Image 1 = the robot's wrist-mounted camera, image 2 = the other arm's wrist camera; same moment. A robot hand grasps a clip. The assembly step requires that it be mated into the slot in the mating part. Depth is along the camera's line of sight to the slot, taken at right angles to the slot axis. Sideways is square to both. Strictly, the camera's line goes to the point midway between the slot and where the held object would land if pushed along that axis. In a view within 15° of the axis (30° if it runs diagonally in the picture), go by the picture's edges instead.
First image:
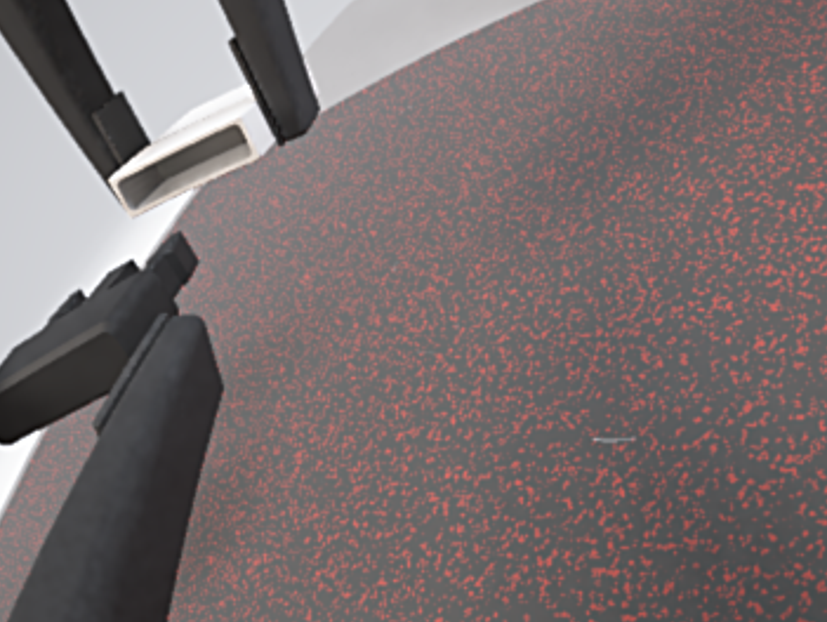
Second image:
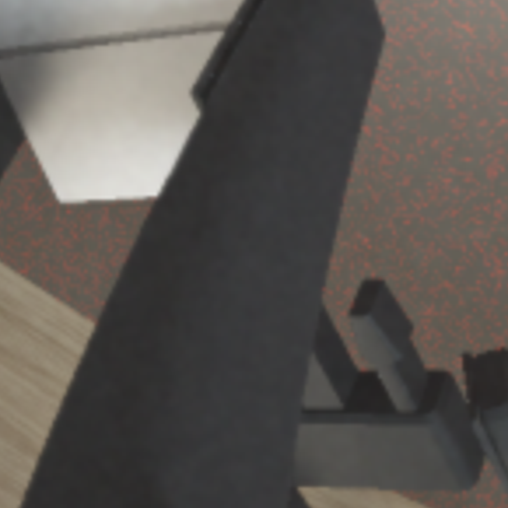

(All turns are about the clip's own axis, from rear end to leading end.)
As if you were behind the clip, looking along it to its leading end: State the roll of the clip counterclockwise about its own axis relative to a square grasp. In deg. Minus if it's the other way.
19.5
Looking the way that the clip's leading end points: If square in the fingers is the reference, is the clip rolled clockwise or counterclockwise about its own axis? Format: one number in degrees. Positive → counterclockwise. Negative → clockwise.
19.5
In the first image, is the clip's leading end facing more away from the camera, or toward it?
Away
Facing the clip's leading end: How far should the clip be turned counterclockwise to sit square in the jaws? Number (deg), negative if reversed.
19.5
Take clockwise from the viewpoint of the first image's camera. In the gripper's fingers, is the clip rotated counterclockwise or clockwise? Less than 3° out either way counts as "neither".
Counterclockwise
